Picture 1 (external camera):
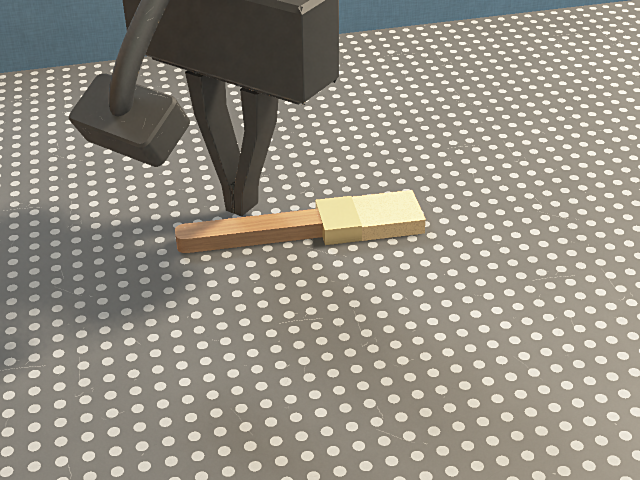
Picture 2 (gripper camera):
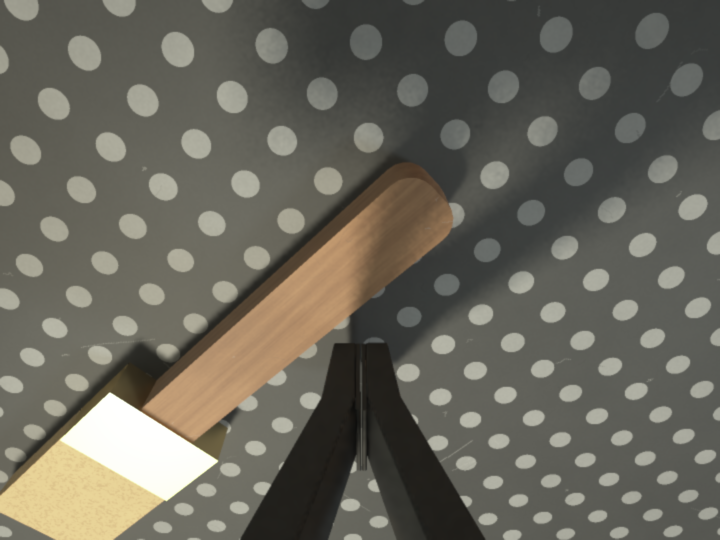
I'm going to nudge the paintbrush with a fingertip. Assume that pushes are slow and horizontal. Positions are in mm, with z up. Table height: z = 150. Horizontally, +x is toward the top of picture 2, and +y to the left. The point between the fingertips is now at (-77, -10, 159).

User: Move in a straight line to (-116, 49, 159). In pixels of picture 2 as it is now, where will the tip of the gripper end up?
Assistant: (175, 469)

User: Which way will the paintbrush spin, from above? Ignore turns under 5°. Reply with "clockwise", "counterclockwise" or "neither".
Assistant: clockwise
